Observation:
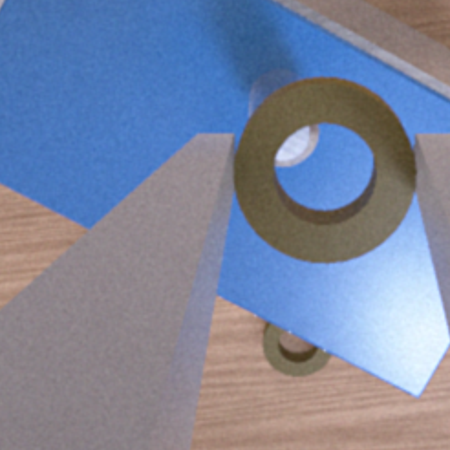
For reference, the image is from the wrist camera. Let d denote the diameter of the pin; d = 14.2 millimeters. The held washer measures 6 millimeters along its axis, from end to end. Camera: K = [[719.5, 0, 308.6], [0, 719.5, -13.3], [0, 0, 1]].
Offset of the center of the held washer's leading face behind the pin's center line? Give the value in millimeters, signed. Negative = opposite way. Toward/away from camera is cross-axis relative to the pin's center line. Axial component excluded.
-2.9

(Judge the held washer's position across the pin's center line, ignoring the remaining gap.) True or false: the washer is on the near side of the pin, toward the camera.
True
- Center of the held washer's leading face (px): x=324, y=162
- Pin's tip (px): x=283, y=134
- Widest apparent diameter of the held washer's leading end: 174 px
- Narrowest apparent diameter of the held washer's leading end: 169 px
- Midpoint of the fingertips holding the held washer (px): x=324, y=154
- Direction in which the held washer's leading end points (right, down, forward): [0.00, -0.07, 1.00]
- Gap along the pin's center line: 29.4 mm
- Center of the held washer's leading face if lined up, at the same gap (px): x=288, y=187
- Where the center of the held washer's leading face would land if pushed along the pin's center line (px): x=311, y=114
